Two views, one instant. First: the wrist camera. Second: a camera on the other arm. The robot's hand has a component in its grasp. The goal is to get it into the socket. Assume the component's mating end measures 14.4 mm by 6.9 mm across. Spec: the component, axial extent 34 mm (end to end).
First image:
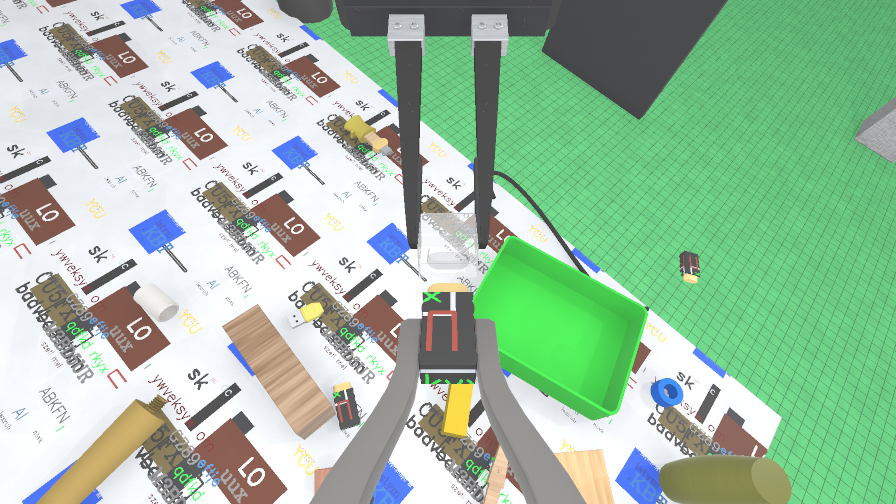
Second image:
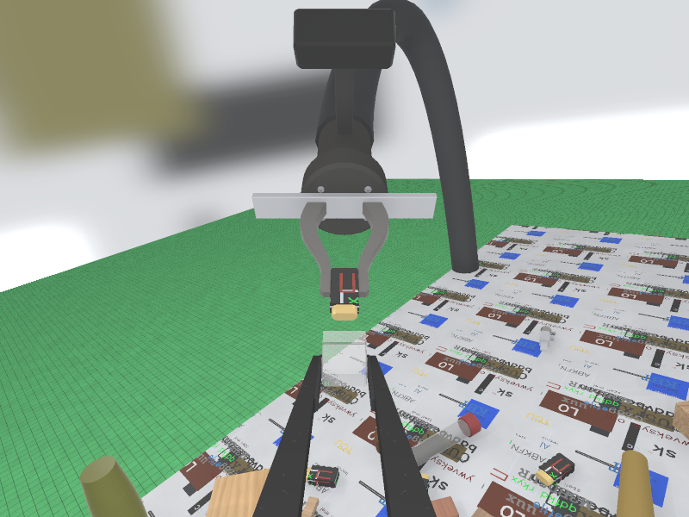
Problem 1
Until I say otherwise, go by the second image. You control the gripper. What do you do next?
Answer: It's lined up and straight, so guide it straight in.
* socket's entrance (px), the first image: (448, 262)
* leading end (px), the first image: (448, 290)
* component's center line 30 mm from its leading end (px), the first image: (448, 362)
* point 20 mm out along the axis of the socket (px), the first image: (448, 301)
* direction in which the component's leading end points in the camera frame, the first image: [0.00, -0.62, 0.79]
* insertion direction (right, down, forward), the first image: [0.00, -0.62, 0.79]
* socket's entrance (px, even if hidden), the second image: (344, 339)
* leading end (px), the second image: (344, 316)
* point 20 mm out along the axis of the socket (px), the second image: (344, 309)
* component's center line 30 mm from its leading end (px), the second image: (344, 277)
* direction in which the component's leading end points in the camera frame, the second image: [0.00, 0.69, -0.73]
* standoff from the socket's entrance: 14.8 mm
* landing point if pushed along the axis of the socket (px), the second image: (344, 339)
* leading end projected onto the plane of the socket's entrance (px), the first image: (448, 262)
